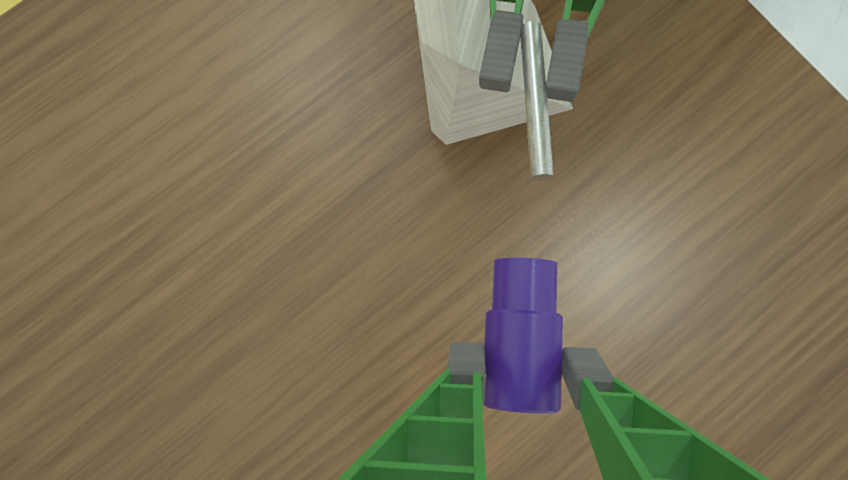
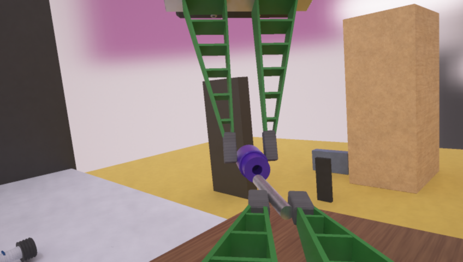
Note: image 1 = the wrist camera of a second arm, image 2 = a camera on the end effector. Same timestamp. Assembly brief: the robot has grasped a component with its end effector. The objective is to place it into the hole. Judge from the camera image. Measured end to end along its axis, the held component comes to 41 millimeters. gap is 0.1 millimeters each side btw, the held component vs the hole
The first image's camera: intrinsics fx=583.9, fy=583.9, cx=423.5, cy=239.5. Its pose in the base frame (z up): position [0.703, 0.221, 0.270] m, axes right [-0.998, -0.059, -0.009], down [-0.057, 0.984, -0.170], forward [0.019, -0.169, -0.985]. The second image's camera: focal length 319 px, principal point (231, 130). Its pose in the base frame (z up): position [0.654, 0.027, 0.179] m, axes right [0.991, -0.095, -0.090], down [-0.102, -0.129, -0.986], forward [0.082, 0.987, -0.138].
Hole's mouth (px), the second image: (257, 170)
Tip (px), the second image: (258, 180)
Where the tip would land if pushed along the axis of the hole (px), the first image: (539, 262)
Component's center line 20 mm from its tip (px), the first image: (536, 101)
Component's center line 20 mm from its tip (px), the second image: (270, 193)
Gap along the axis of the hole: 21.0 mm
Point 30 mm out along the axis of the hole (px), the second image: (268, 185)

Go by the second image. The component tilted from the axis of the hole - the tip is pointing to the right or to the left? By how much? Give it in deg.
5° left

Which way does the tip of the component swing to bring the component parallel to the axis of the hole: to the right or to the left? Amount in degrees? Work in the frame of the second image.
5° right

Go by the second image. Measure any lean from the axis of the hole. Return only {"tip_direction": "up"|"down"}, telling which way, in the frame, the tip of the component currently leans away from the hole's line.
{"tip_direction": "up"}

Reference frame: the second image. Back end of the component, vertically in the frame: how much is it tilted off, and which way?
2°, down
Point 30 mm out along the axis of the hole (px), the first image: (529, 142)
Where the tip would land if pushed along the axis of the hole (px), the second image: (251, 169)

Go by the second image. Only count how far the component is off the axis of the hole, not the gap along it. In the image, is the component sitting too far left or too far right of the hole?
Left

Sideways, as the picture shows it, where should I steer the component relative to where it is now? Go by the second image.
Further right
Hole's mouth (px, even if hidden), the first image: (525, 262)
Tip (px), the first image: (542, 177)
